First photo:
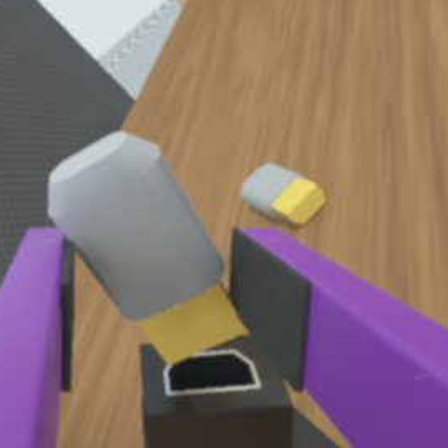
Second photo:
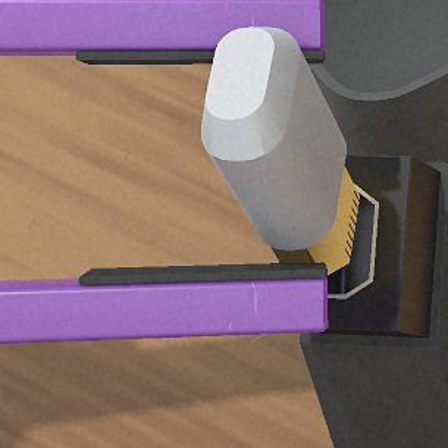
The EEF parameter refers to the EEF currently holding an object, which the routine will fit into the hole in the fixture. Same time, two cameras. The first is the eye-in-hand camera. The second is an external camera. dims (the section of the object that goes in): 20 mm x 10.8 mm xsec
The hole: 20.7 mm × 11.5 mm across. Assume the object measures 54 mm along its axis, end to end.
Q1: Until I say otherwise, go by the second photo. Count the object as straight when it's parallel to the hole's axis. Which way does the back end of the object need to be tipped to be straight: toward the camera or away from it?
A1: The back end needs to be tipped toward the camera.
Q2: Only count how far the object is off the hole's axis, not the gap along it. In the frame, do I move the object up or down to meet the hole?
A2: down
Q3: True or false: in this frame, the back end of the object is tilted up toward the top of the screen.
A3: True
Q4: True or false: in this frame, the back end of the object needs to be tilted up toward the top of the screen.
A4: False
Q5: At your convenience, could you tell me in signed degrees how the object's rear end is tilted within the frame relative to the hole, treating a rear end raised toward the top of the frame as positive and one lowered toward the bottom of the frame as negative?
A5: +21°
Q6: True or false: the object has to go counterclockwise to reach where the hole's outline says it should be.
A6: False.
